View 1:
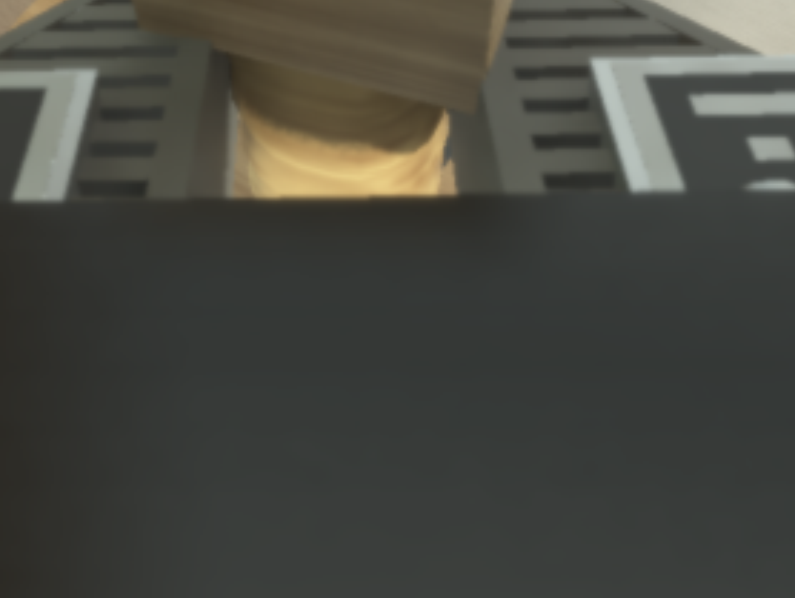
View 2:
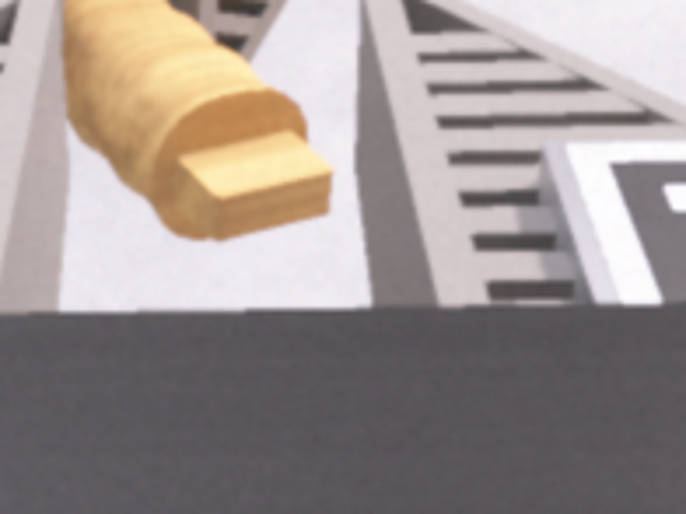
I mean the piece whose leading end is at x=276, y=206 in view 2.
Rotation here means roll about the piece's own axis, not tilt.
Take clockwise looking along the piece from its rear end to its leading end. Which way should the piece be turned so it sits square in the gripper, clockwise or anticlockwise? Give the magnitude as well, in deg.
17° anticlockwise

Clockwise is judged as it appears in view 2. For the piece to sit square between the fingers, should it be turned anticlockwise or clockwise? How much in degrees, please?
17° clockwise

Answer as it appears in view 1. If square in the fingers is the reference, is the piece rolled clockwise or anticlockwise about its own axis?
clockwise

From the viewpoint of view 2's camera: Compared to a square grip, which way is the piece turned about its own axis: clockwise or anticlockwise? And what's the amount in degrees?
17° anticlockwise
